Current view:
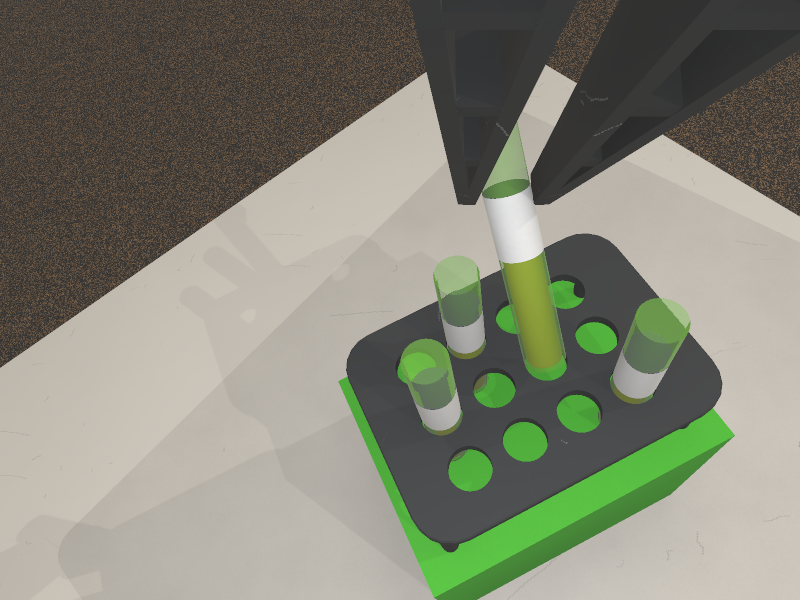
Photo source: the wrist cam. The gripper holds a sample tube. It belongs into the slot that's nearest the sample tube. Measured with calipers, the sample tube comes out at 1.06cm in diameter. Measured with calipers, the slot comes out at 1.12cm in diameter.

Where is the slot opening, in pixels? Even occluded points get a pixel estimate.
(546, 361)

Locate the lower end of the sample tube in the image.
(545, 361)

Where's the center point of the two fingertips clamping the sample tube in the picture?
(503, 189)

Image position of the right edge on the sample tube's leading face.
(564, 359)

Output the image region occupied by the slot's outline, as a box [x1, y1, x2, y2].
[524, 342, 567, 380]

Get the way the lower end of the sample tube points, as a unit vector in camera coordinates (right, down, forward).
[0.29, 0.85, 0.45]

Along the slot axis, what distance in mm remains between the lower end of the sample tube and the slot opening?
6.7 mm

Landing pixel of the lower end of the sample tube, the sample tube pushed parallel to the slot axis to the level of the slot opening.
(544, 371)

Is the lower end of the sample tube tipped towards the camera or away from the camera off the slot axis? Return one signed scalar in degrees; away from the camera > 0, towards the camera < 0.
-29

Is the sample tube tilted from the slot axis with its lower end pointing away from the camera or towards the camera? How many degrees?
29 degrees towards

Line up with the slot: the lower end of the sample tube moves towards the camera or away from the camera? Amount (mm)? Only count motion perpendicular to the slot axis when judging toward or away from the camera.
3.0 mm away

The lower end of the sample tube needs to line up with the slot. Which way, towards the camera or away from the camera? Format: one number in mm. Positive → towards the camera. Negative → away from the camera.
-3.0

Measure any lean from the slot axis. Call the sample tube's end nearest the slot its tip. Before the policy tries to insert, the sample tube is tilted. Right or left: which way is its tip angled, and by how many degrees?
Right, 16 degrees

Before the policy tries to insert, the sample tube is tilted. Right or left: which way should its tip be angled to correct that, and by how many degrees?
Left, 16 degrees
